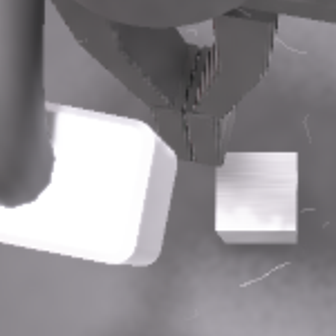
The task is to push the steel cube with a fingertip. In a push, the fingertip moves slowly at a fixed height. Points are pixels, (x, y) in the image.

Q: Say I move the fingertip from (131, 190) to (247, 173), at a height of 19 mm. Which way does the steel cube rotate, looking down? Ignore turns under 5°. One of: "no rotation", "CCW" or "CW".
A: CW
